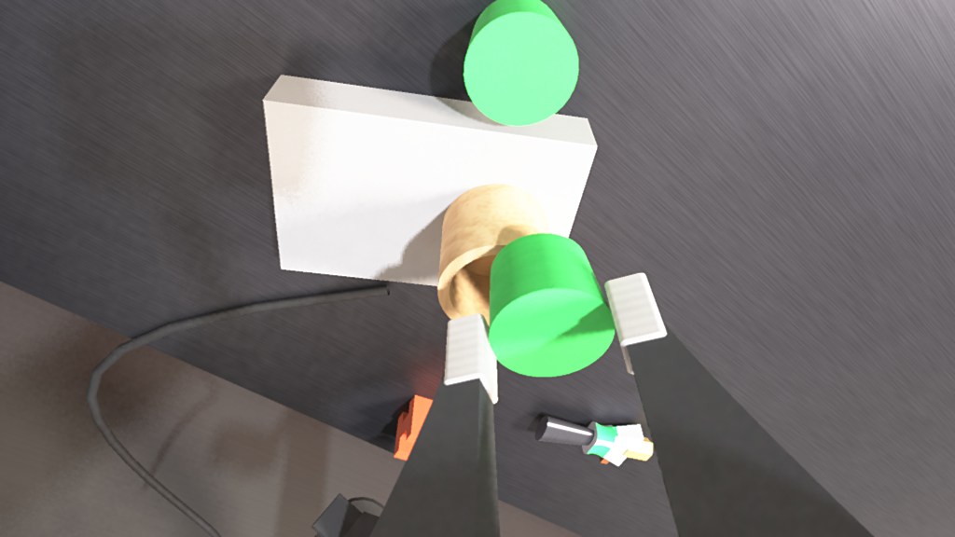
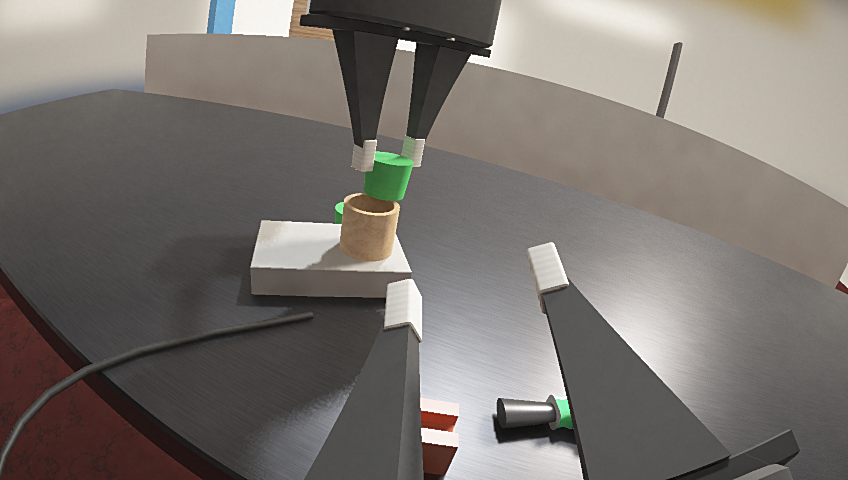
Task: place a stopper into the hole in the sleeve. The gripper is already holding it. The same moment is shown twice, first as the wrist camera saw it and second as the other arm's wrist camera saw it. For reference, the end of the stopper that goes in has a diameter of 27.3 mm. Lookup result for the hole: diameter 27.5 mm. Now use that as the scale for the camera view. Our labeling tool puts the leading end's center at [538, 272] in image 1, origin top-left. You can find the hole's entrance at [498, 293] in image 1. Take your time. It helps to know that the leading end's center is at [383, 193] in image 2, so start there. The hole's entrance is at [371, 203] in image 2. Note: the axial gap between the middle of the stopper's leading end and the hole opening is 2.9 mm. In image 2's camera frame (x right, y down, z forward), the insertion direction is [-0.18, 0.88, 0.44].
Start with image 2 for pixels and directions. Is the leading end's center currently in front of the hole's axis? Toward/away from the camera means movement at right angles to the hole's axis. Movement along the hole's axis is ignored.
no
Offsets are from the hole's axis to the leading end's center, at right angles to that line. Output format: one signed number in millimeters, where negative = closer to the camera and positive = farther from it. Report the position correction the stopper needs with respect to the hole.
-12.9
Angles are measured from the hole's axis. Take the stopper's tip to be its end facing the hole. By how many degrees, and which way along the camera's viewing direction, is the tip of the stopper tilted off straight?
2° toward the camera
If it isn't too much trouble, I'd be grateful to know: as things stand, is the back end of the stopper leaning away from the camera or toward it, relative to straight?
Away
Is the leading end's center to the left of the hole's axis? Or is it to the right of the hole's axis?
right
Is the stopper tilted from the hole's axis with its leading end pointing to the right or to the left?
left
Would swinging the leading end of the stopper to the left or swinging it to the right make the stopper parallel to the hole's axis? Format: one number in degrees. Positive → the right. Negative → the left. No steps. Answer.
2
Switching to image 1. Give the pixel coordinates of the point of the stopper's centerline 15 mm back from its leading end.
[547, 312]
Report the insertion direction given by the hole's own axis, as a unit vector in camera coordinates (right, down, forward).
[0.00, -0.64, 0.76]
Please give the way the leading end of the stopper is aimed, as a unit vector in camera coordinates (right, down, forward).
[-0.04, -0.63, 0.77]
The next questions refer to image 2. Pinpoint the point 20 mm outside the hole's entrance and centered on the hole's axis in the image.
[376, 172]
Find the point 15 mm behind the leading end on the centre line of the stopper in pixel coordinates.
[387, 170]
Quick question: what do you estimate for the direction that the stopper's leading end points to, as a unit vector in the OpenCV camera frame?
[-0.21, 0.89, 0.41]
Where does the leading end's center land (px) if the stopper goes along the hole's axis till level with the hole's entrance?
[382, 197]
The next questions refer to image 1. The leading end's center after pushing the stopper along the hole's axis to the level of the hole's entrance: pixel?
[538, 265]
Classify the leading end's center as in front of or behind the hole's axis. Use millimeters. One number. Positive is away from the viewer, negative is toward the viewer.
-8.8
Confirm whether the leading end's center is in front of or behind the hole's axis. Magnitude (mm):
8.8 mm in front
